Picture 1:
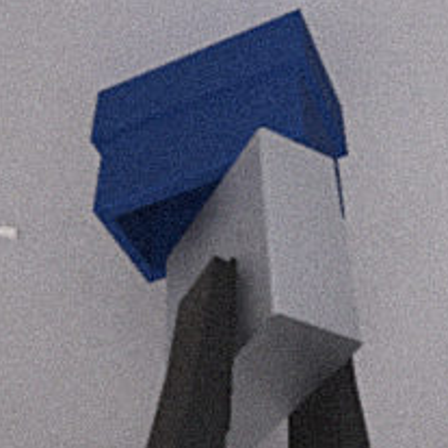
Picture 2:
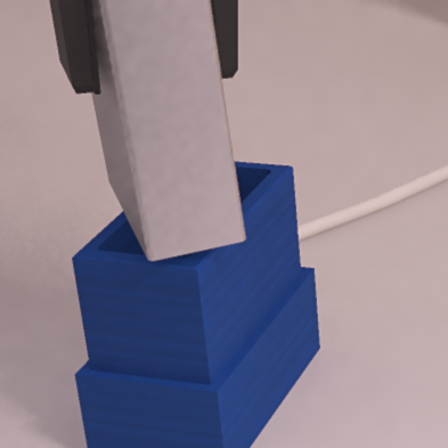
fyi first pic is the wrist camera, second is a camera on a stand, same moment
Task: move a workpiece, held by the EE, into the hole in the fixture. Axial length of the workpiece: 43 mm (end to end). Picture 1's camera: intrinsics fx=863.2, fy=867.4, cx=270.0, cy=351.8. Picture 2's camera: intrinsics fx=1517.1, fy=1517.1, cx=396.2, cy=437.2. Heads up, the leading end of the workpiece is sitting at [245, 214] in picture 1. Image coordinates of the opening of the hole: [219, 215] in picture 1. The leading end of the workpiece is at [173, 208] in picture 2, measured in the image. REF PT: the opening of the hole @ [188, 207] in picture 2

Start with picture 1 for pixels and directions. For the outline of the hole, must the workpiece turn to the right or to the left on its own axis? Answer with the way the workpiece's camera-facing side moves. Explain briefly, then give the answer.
Across its leading end, its midline runs from [208, 199] to [281, 228]
Matched to the hole, that would run from [227, 185] to [262, 241]
So it's rolled about 36° to the left
=> right
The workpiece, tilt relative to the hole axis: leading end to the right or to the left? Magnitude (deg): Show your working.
Leading end at [245, 214]
30 mm back along its center line: [252, 333]
If it were straight, that would be at [247, 330]
The difference has a component of 5.6 px to the right
At about 5.73 px/mm, that's 5.6 / 5.73 = 1.0 mm
Its rear end leans asin(1.0 / 30) = 2° that way, so its leading end points to the left
=> left, 2 degrees
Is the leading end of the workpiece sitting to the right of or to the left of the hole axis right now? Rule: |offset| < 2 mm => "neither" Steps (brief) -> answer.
Leading end at [245, 214], hole at [219, 215]
Gap along the axis ≈ 2.3 mm
Pushed straight in, it lands at [245, 206]
Its miss has a component of 25.9 px to the right
Scale that way ≈ 5.04 px/mm
Offset = 25.9 / 5.04 = 5.1 mm
=> right
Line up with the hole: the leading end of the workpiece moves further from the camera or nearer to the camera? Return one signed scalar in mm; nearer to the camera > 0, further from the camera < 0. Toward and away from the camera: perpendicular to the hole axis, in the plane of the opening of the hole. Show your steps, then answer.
Picture 1: leading end at [245, 214], hole at [219, 215]
Picture 2: leading end at [173, 208], hole at [188, 207]
Let g be the gap along the axis, d the offset away from picture 1's camera, and s the offset to the right in picture 1
s ≈ 5.1 mm
In picture 1 it looks -0.4 mm out along the axis: 0.66 g + 0.75 d - 0.02 s = -0.4
In picture 2 it looks 0.1 mm out along the axis: 0.92 g + 0.3 d - 0.24 s = 0.1
Solving: g = 2.2 mm, d = -2.3 mm
=> -2.3
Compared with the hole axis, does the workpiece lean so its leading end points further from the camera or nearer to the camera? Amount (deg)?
nearer, 2 degrees
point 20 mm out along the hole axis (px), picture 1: [218, 288]
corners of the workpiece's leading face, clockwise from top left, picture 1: [260, 126], [336, 160], [233, 286], [164, 262]
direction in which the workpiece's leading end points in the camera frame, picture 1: [-0.06, -0.79, 0.61]
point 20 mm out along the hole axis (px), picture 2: [175, 97]
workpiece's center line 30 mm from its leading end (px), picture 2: [143, 36]
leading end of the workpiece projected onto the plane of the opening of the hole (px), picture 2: [175, 220]
